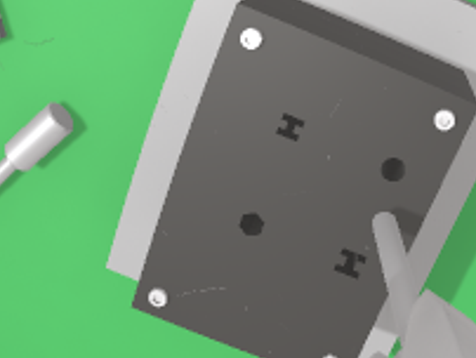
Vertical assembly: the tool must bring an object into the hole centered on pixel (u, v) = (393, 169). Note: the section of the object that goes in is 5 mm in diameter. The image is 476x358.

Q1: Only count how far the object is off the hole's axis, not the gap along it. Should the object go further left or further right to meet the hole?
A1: right

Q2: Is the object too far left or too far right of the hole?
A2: left

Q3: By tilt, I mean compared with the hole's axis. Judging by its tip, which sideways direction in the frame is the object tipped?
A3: Left

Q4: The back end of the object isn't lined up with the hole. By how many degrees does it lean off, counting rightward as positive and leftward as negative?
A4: +7°

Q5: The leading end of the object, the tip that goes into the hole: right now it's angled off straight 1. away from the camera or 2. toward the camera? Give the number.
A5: 2

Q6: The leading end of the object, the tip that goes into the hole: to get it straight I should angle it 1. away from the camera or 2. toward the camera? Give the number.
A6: 1

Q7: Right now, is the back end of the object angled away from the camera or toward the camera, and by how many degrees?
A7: Away from the camera, 3 degrees

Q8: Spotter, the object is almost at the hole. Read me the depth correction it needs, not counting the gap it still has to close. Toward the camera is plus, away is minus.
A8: +9.6 mm

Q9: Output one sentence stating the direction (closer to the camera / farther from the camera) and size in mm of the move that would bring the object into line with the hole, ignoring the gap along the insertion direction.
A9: Move it 9.6 mm closer to the camera.

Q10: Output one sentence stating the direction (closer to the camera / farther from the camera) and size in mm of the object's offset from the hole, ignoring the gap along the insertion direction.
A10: The object is 9.6 mm farther from the camera.
